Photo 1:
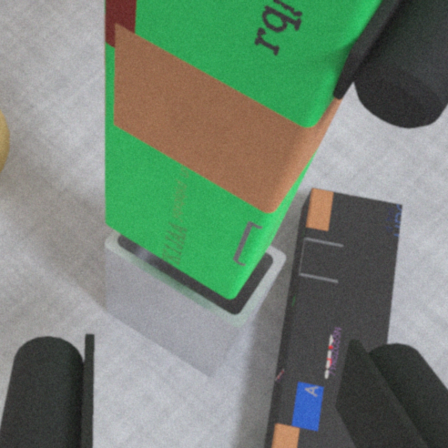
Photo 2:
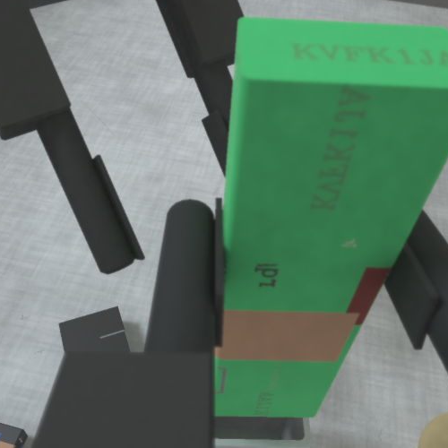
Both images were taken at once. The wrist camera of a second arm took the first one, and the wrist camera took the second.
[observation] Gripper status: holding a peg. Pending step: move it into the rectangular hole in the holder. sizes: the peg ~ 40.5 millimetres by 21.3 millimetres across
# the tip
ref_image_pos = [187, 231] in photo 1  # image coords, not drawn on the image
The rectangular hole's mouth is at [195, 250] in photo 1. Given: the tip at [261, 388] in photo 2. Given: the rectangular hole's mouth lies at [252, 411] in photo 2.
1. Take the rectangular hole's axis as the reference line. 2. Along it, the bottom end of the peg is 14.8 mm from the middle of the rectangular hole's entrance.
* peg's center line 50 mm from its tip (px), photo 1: [214, 117]
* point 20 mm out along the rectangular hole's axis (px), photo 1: [203, 217]
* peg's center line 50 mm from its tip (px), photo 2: [279, 323]
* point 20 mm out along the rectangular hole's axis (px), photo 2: [257, 391]
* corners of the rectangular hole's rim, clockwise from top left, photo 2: [202, 384], [299, 386], [305, 440], [201, 438]
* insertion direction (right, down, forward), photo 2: [-0.07, 0.68, 0.73]
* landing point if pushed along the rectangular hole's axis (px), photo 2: [257, 403]
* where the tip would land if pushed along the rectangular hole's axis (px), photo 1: [182, 254]

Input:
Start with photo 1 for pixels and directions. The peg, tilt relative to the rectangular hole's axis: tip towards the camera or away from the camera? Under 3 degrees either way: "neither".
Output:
neither

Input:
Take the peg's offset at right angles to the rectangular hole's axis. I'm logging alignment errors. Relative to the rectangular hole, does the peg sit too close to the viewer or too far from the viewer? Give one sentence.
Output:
It sits too close to the viewer.

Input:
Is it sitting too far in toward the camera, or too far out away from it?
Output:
Too far in toward the camera

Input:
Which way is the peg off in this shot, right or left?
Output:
It's off to the left.

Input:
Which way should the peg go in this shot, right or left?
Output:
It should go right.

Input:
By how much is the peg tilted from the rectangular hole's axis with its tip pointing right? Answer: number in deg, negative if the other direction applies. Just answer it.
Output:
-1
